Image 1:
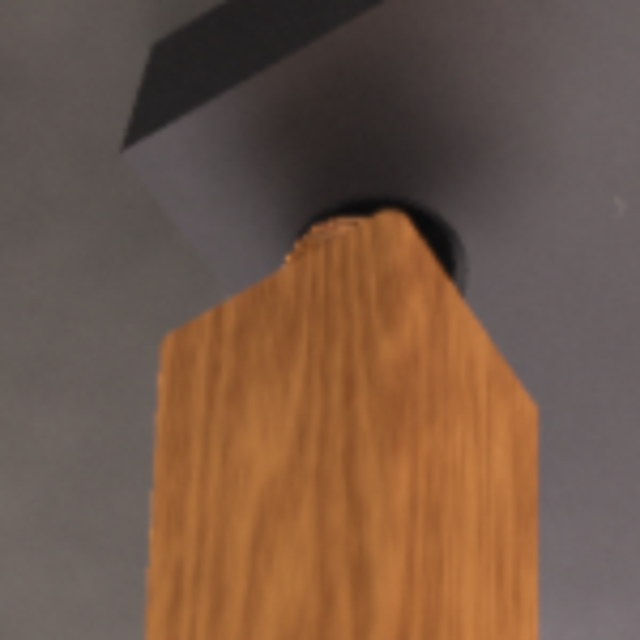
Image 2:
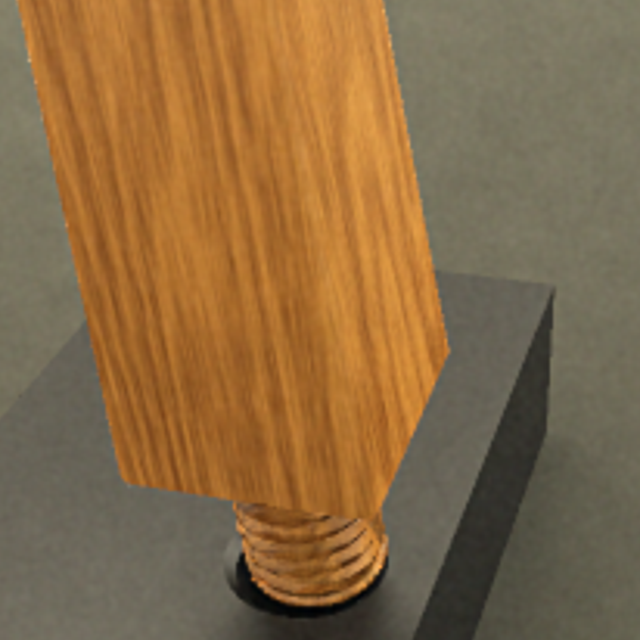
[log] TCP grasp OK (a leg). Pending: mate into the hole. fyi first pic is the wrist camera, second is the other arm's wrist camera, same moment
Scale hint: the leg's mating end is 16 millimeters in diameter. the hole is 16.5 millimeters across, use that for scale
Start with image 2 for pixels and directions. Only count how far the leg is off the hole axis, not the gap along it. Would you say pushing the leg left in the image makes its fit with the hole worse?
No
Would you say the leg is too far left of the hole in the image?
No
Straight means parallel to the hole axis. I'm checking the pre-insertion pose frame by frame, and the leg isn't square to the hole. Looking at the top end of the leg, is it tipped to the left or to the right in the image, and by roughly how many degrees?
To the left, about 4°
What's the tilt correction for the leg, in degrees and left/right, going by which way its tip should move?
4° left
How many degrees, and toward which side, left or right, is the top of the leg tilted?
4 degrees, left
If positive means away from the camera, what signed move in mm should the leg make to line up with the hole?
+2.1 mm
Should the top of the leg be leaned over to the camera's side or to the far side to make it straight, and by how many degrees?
To the far side, 2 degrees.
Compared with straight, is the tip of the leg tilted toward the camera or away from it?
The tip is tilted 2° away from the camera.
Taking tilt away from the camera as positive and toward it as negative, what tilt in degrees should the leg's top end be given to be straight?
+2°
